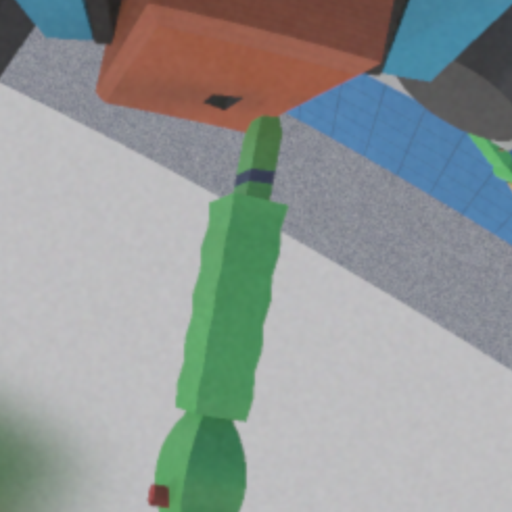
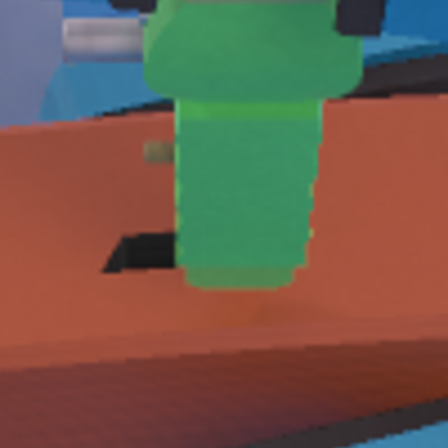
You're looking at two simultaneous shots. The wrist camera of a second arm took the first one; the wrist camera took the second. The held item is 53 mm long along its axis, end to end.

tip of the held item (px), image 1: (263,120)
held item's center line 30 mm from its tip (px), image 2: (250,62)
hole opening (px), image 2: (160,250)
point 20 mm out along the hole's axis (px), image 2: (136,116)
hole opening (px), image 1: (221,101)
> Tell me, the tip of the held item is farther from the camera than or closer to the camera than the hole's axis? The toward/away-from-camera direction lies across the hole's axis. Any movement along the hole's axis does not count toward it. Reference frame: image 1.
closer
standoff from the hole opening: 1.9 mm
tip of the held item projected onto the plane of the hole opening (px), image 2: (239,289)
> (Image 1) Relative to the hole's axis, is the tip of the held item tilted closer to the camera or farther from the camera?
farther
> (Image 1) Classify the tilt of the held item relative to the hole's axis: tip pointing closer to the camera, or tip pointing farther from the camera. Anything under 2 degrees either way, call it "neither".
farther
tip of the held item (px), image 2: (238,278)
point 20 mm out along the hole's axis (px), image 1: (181,300)
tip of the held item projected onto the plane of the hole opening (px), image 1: (267,100)
